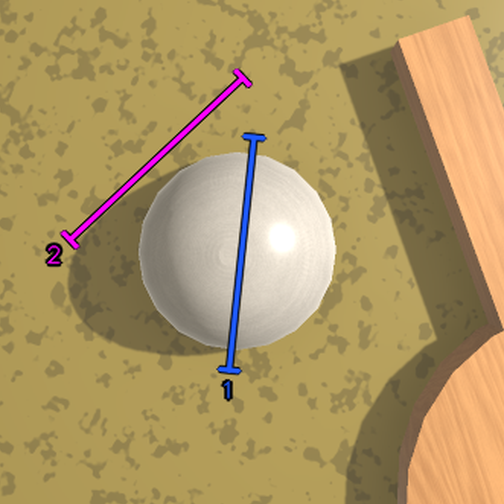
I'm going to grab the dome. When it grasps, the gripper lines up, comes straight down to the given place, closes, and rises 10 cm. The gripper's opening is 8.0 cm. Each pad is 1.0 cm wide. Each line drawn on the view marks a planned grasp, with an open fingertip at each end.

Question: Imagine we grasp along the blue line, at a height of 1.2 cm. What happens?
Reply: It's held firmly, and lifts cleanly.
